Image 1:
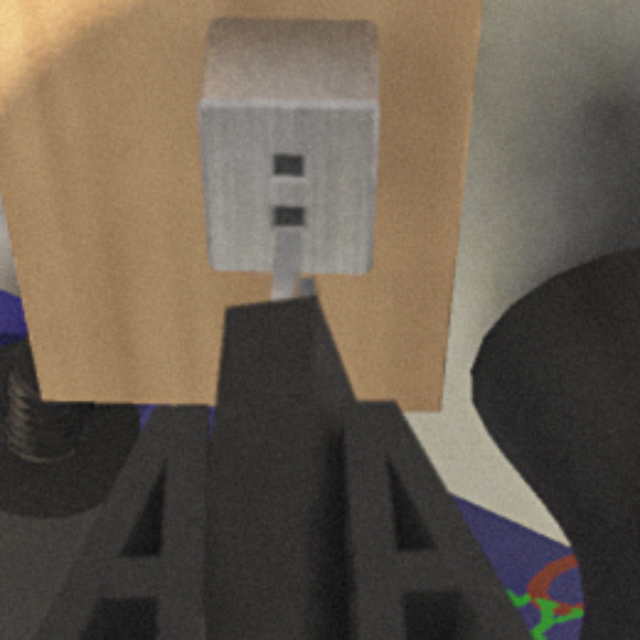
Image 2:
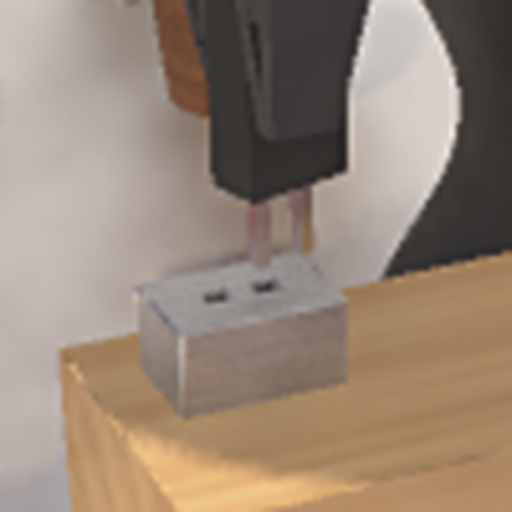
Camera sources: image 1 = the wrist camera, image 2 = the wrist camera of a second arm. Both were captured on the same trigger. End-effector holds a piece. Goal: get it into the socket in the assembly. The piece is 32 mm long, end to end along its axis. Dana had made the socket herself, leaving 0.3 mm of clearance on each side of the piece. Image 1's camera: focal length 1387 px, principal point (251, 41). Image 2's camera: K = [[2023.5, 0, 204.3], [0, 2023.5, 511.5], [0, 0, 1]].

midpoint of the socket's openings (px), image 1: (288, 194)
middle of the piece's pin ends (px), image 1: (298, 261)
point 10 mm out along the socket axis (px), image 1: (283, 307)
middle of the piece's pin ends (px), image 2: (281, 258)
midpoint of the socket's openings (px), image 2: (240, 290)
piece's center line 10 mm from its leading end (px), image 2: (279, 159)
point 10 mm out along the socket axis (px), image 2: (237, 191)
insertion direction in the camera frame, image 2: [0.04, 0.85, 0.53]
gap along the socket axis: 2.1 mm
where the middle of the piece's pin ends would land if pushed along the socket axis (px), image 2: (282, 278)
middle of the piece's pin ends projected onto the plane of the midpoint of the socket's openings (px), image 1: (299, 239)

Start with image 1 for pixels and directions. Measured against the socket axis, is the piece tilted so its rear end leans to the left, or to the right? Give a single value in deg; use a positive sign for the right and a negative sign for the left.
-1

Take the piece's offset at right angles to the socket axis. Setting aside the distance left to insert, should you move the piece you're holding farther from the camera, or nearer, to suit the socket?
Nearer

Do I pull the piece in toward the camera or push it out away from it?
Pull it in toward the camera, 4.5 mm.

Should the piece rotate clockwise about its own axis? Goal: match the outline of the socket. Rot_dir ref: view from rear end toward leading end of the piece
yes

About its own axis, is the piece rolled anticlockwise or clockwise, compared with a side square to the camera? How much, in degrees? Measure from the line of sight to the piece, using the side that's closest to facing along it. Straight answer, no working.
17° anticlockwise

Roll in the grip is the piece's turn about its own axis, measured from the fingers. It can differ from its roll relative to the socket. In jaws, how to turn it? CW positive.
+14°

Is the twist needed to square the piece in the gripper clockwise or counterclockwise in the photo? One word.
clockwise

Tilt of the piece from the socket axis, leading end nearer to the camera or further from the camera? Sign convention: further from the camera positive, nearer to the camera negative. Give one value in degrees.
0

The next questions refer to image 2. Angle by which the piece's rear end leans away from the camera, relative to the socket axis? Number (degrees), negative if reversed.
-1

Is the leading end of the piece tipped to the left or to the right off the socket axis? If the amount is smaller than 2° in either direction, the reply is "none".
none
